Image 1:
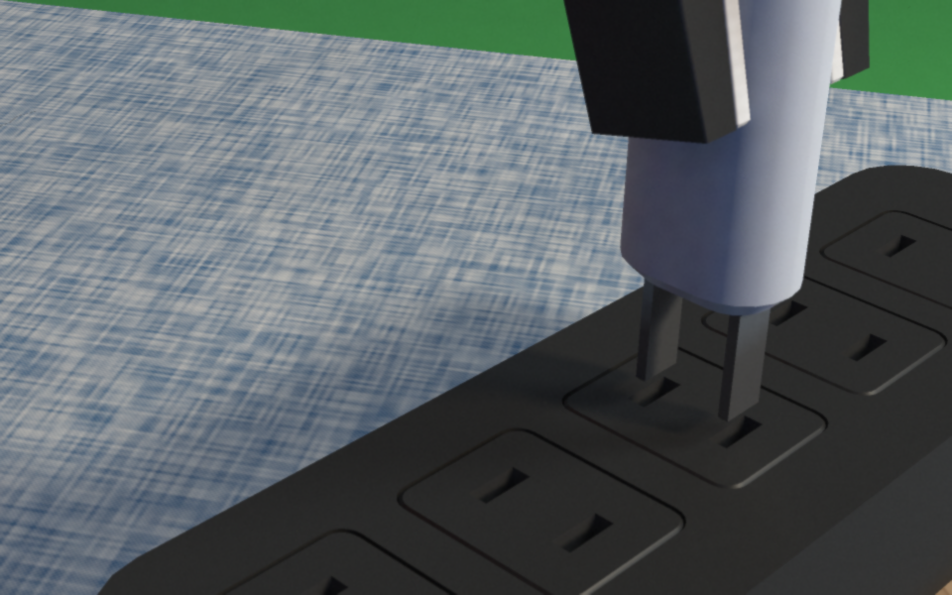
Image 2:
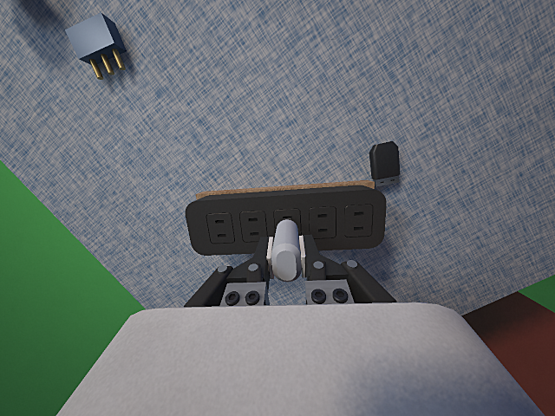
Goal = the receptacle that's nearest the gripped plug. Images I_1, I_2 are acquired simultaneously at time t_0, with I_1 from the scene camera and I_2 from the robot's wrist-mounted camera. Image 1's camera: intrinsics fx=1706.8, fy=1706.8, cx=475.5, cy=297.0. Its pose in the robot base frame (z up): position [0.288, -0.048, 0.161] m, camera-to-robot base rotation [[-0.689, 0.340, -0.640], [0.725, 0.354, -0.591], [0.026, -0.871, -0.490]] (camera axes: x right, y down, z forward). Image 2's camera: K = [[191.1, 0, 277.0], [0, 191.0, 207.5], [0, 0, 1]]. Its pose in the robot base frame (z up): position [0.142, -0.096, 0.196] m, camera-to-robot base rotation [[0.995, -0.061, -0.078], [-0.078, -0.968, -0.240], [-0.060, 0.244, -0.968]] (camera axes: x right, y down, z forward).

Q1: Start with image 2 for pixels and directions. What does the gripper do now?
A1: It's lined up and straight, so push it straight in.
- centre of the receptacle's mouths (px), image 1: x=694, y=411
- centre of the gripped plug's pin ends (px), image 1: x=696, y=391
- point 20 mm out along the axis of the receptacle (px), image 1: x=709, y=270
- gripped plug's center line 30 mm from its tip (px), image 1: x=719, y=172
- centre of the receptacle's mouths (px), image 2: x=287, y=225
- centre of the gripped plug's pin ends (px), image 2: x=287, y=226
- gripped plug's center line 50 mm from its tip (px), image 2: x=286, y=255
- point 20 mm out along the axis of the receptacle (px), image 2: x=287, y=234
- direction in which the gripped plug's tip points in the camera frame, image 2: [0.06, -0.24, 0.97]
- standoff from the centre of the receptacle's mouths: 3 mm
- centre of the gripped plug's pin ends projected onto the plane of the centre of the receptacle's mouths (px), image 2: x=287, y=225
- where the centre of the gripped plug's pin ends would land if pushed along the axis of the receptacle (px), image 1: x=694, y=411
